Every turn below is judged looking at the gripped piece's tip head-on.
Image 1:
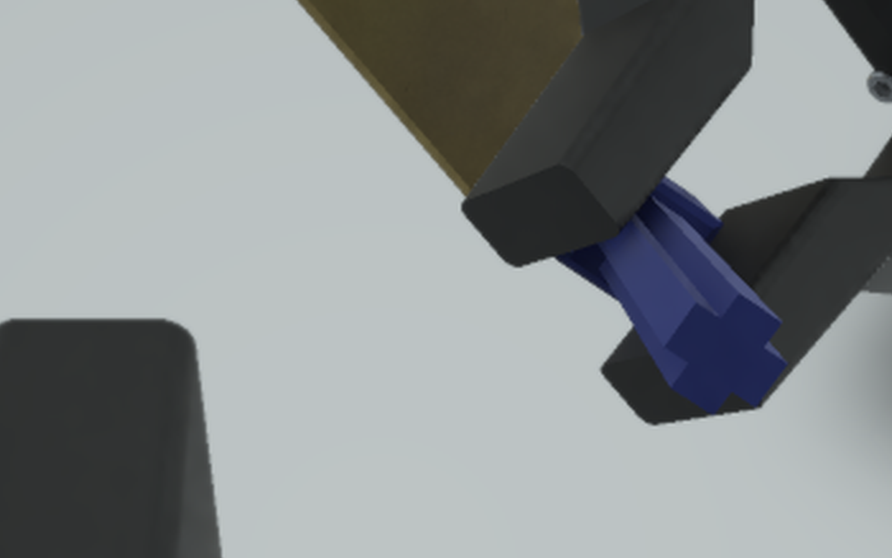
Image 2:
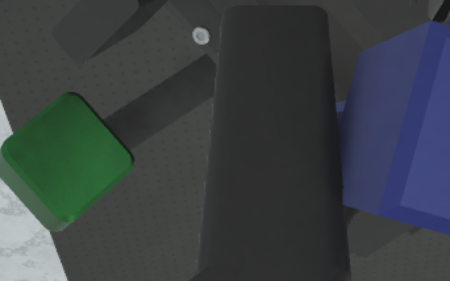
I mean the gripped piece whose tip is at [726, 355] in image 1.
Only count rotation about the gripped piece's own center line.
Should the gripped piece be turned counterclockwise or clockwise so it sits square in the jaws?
Clockwise

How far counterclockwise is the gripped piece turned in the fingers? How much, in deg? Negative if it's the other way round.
15.8

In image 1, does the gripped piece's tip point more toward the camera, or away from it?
Toward
